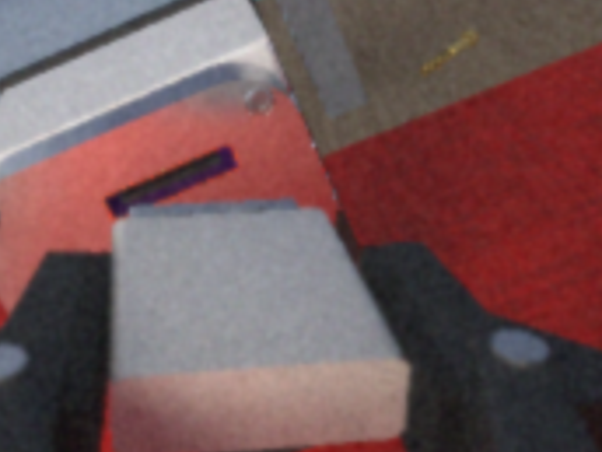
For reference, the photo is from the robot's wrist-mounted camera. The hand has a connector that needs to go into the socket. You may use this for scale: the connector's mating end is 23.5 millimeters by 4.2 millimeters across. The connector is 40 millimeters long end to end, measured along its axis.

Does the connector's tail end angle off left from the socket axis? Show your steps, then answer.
Tip at [213, 214]
30 mm back along its center line: [246, 345]
If it were straight, that would be at [233, 345]
The difference has a component of 12.9 px right
At about 9.49 px/mm, that's 12.9 / 9.49 = 1.4 mm
Its tail end leans asin(1.4 / 30) = 3° that way, so its tip points left
Answer: No
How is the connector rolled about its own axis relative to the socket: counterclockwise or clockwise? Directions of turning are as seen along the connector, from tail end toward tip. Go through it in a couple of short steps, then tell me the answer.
Across its tip, its midline runs from [129, 219] to [295, 210]
Matched to the socket, that would run from [137, 248] to [289, 180]
So it's rolled about 24° clockwise
Answer: Clockwise
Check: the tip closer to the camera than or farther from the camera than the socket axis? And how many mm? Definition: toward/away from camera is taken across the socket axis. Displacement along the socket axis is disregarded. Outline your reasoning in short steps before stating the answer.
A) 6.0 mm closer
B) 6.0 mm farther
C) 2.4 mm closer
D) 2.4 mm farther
Tip at [213, 214], socket at [171, 182]
Gap along the axis ≈ 25.4 mm
Pushed straight in, it lands at [203, 147]
Its miss has a component of 32.2 px closer to the camera
Scale that way ≈ 5.34 px/mm
Offset = 32.2 / 5.34 = 6.0 mm
Answer: A
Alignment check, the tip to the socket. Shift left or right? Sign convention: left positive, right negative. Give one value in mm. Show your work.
Tip at [213, 214], socket at [171, 182]
Gap along the axis ≈ 25.4 mm
Pushed straight in, it lands at [203, 147]
Its miss has a component of 35.3 px right
Scale that way ≈ 5.79 px/mm
Offset = 35.3 / 5.79 = 6.1 mm
Answer: +6.1
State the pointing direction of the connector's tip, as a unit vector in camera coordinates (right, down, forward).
[-0.11, -0.29, 0.95]
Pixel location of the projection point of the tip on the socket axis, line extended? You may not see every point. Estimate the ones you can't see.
[174, 257]
